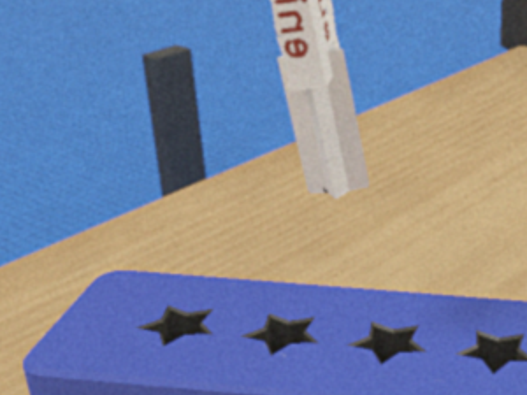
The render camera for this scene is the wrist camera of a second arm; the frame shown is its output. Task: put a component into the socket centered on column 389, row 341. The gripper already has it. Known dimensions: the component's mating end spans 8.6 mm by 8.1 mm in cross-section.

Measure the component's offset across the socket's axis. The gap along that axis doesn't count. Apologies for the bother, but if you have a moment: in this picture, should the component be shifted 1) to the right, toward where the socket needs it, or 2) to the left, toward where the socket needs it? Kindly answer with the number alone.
1
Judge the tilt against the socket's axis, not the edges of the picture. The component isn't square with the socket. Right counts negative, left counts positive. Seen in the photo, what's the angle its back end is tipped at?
9°
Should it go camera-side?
No.
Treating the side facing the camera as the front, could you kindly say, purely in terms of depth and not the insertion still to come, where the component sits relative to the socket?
In front of it
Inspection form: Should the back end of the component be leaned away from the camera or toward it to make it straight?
The back end should be leaned 3° toward the camera.
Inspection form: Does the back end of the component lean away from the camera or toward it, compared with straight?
The back end leans 3° away from the camera.
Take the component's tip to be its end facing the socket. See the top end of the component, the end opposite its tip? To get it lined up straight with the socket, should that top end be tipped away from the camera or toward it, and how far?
Toward the camera, 3 degrees.
